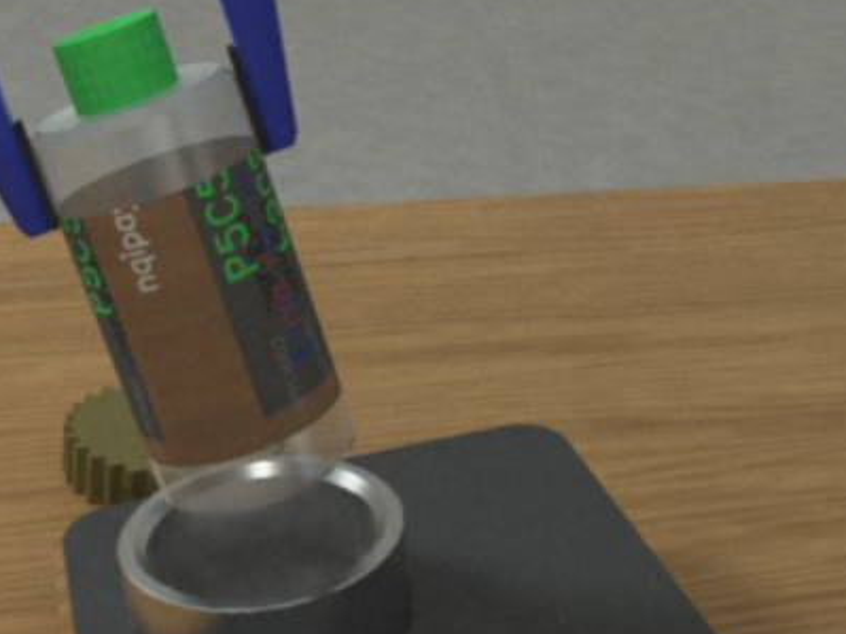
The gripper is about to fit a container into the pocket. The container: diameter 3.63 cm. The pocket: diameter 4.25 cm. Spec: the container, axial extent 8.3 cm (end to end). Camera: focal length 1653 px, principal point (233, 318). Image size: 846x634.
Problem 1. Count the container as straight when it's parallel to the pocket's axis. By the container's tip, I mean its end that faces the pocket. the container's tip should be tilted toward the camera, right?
no

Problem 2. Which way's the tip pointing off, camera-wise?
Toward the camera.

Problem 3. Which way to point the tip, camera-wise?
Away from the camera.

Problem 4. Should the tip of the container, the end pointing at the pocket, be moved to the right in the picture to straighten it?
No

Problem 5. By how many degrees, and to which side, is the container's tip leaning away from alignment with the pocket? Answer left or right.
11 degrees, right

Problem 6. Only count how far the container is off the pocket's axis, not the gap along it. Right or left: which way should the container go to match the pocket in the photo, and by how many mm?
Left, 2.0 mm

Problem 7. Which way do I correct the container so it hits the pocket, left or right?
left

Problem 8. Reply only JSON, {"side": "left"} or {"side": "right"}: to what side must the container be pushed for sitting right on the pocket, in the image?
{"side": "left"}
